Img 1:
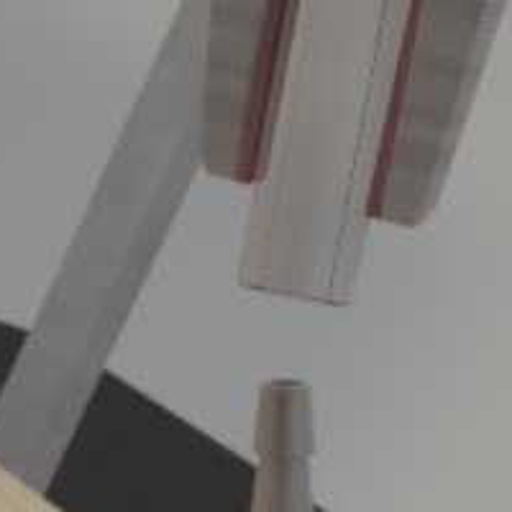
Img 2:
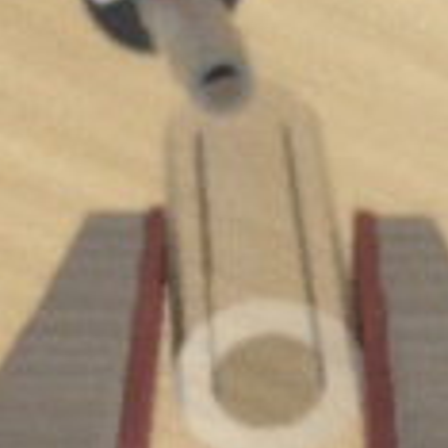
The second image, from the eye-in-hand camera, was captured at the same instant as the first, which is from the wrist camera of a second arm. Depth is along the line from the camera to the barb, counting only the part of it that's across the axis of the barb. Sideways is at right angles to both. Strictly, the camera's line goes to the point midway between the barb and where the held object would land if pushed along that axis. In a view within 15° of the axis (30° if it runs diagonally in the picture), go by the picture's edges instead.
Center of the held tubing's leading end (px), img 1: [294, 295]
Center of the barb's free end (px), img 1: [285, 383]
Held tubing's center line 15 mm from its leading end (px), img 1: [326, 126]
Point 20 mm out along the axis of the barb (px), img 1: [290, 156]
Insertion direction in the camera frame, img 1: [-0.02, 0.95, 0.31]
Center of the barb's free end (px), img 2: [222, 84]
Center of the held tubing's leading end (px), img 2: [242, 146]
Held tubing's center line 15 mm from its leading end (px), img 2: [255, 261]
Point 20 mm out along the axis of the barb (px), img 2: [279, 188]
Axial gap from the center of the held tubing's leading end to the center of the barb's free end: 7.7 mm
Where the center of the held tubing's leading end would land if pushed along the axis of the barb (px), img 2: [222, 108]
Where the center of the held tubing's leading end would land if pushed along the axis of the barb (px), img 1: [292, 379]
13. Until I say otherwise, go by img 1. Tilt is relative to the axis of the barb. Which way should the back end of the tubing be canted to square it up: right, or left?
It should be canted left.
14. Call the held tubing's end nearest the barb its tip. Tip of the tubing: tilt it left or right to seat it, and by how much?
Right by 9°
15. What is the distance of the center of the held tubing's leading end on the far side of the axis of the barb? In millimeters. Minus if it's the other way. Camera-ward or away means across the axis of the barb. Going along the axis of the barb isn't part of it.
+1.6
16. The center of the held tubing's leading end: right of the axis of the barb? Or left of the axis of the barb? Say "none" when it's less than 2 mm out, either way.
none
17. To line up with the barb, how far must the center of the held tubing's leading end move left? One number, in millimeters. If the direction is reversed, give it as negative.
+0.6
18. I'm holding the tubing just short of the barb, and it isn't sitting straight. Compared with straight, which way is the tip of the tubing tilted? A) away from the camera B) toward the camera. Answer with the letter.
B
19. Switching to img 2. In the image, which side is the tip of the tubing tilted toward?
Right
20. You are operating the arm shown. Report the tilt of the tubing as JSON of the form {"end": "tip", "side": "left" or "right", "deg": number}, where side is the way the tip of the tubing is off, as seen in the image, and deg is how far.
{"end": "tip", "side": "right", "deg": 10}
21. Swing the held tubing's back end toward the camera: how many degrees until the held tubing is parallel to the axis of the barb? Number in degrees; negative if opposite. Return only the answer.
+3
